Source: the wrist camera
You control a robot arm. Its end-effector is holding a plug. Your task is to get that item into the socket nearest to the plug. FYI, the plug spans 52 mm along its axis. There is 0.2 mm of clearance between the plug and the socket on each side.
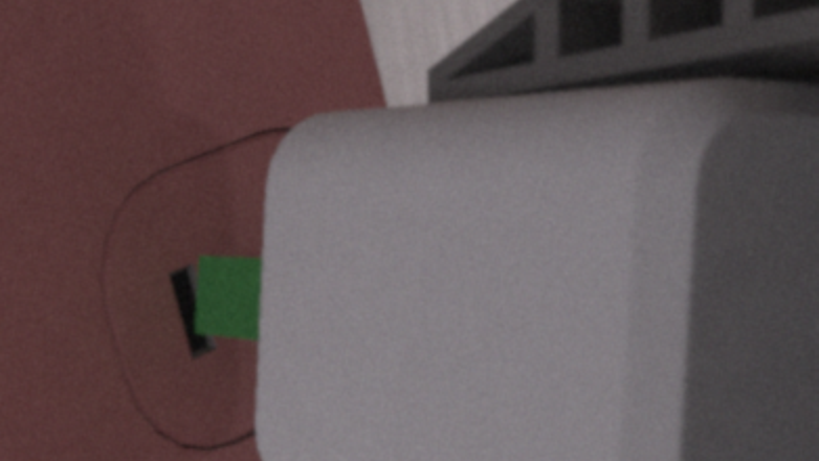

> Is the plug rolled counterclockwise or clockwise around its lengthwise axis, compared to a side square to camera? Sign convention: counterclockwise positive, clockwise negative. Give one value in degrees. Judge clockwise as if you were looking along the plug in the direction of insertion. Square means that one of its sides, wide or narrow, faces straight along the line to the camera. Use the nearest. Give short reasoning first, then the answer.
Across its tip, its midline runs from (266, 332) to (270, 256)
Square to the camera, that would run from (264, 332) to (272, 257)
So it's rolled about 3° counterclockwise
So: 3
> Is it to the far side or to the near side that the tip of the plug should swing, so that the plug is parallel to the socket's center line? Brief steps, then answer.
Tip at (268, 295)
30 mm back along its center line: (548, 317)
If it were straight, that would be at (590, 286)
The difference has a component of 38.8 px to the near side
At about 10.44 px/mm, that's 38.8 / 10.44 = 3.7 mm
Its back end leans asin(3.7 / 30) = 7° that way, so its tip points to the far side
So: near side
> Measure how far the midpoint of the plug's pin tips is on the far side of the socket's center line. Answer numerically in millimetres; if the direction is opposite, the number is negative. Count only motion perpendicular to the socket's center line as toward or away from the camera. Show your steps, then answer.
Tip at (268, 295), socket at (248, 286)
Gap along the axis ≈ 2.1 mm
Pushed straight in, it lands at (250, 295)
Its miss has a component of 1.3 px to the far side
Scale that way ≈ 9.2 px/mm
Offset = 1.3 / 9.2 = 0.1 mm
So: 0.1
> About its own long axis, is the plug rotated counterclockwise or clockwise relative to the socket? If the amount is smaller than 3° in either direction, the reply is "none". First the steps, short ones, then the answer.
Across its tip, its midline runs from (266, 332) to (270, 256)
Matched to the socket, that would run from (277, 330) to (259, 258)
So it's rolled about 19° clockwise
So: clockwise
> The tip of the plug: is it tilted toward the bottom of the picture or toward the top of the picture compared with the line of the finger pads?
up
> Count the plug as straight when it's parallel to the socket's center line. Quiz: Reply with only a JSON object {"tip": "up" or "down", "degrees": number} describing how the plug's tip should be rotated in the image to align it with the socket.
{"tip": "down", "degrees": 4}
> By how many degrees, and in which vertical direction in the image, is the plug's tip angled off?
4° up
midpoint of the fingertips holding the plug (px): (508, 324)
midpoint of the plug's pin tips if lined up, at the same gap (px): (266, 286)
